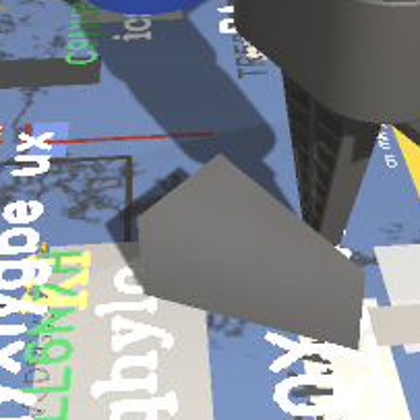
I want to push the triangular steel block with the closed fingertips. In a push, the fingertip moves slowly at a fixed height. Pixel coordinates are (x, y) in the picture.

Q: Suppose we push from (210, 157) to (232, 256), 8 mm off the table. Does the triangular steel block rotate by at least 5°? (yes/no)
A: no
